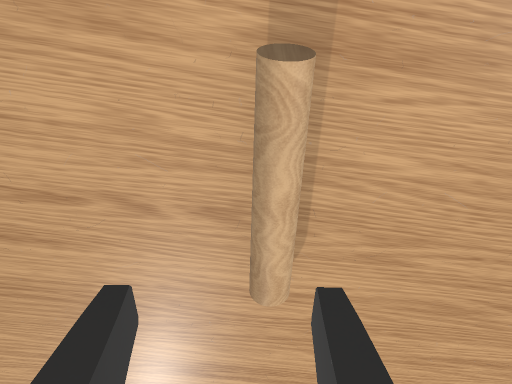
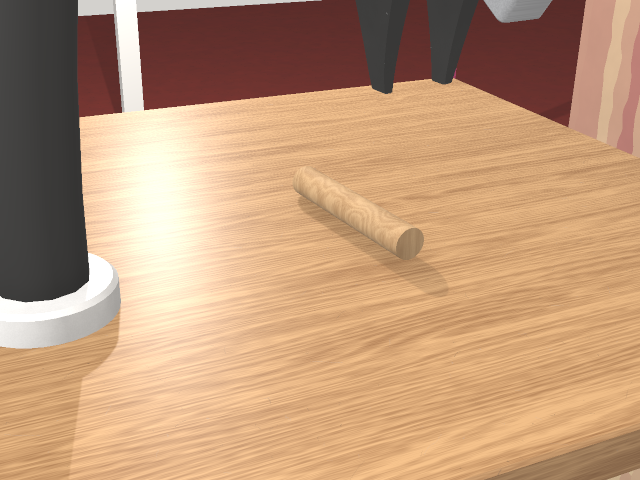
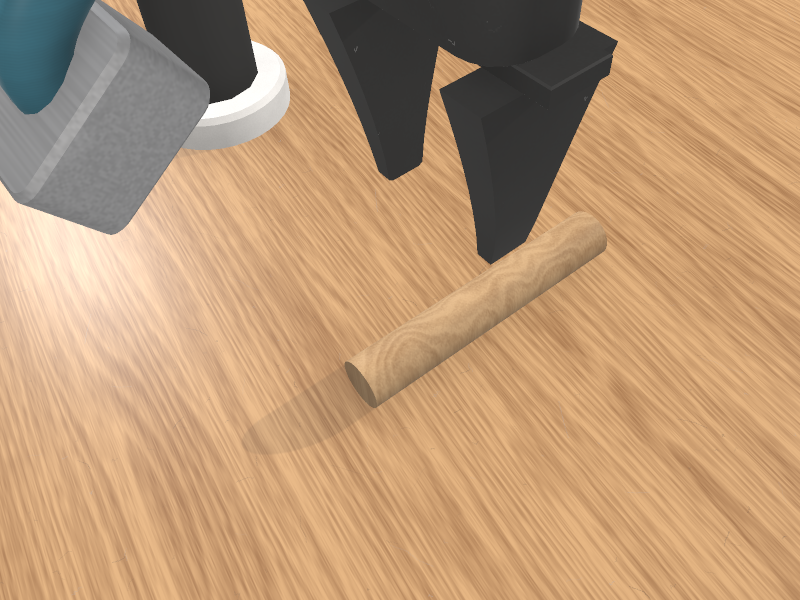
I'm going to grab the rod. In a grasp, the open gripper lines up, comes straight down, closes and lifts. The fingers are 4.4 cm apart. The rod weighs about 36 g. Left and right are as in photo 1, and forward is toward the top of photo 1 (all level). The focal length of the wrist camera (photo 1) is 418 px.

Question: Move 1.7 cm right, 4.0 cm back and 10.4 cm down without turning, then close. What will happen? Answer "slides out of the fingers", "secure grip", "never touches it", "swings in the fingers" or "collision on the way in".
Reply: secure grip

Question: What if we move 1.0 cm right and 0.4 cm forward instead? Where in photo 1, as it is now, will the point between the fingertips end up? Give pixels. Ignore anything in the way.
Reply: (267, 291)

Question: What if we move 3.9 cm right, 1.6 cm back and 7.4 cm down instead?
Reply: (330, 186)
